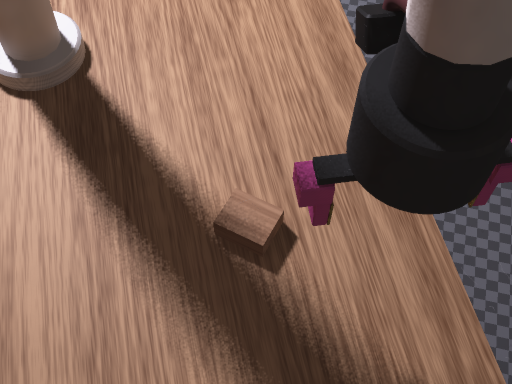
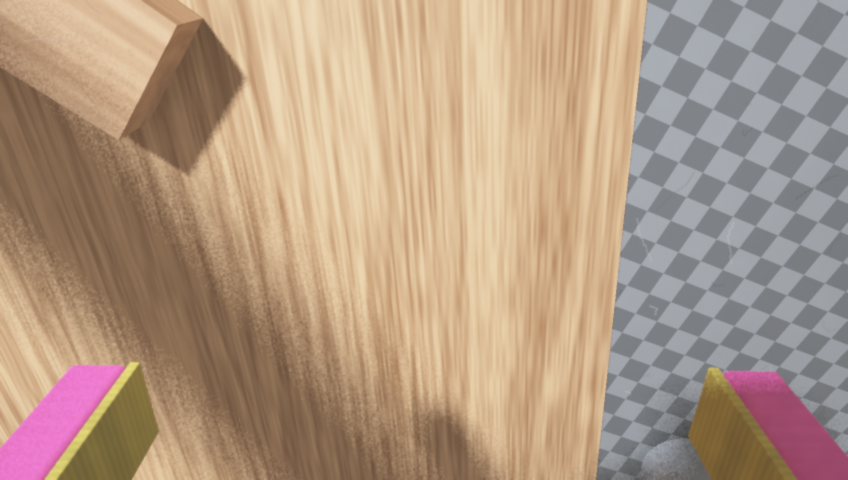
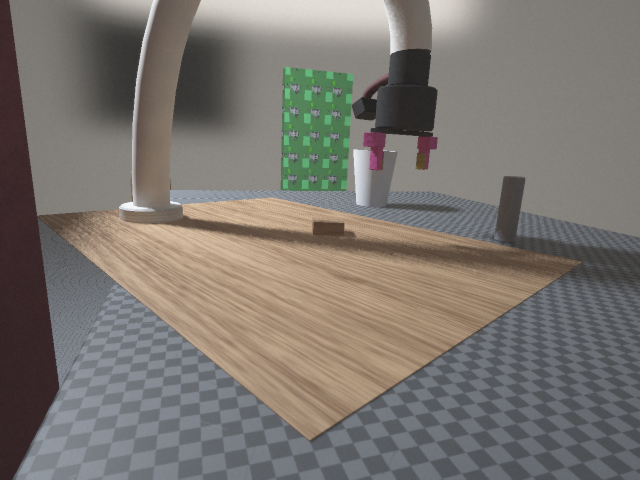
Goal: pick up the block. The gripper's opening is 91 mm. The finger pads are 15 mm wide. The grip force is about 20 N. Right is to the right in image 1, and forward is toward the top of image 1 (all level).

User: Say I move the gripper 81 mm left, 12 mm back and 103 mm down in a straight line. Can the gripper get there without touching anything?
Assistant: No.
